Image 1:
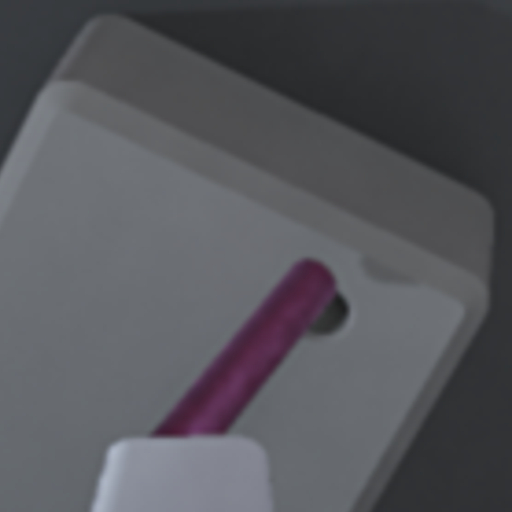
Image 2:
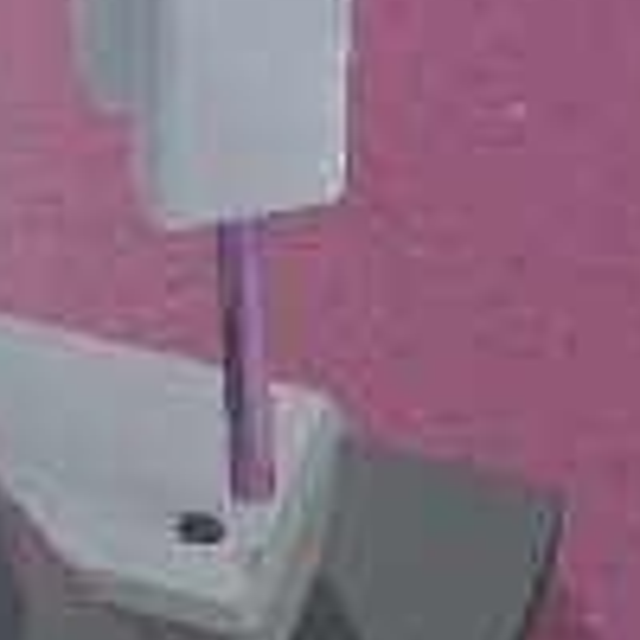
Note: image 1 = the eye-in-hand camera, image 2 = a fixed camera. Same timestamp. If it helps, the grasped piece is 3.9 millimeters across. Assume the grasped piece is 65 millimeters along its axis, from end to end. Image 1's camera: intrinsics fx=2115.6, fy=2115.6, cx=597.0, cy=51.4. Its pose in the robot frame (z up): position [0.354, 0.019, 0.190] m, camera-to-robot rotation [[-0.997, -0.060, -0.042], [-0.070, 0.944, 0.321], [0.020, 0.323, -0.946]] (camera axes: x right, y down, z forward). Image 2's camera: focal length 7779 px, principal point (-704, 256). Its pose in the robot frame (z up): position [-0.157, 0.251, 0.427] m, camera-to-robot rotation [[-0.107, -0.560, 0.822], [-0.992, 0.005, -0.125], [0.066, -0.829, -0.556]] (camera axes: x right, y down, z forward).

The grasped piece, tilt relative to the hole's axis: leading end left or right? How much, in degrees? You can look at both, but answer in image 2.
Right, 11.3°

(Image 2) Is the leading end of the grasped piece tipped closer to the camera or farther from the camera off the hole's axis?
Closer

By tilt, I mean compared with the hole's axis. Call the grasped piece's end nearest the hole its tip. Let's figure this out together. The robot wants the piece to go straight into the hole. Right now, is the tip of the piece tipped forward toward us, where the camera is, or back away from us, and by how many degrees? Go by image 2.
Forward toward us, 14.6 degrees.

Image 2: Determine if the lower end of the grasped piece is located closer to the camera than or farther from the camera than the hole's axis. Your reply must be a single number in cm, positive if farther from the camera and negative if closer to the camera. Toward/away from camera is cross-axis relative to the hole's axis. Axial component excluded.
0.16

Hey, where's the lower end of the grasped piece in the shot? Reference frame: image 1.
(314, 278)

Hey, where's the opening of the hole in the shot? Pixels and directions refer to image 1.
(322, 313)

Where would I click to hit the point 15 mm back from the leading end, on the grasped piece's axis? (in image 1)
(227, 386)

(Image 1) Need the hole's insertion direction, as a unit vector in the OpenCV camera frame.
[-0.02, -0.32, 0.95]

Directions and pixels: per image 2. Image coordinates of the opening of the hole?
(199, 527)

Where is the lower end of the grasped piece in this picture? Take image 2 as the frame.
(252, 497)

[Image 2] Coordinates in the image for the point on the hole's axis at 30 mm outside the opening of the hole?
(246, 235)

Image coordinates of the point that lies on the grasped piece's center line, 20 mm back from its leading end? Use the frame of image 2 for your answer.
(241, 274)

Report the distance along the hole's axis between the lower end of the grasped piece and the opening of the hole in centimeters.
0.29 cm

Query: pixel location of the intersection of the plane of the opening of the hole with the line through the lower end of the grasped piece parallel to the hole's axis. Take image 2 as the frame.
(247, 524)

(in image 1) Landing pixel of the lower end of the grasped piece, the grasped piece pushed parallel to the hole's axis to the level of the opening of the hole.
(319, 262)
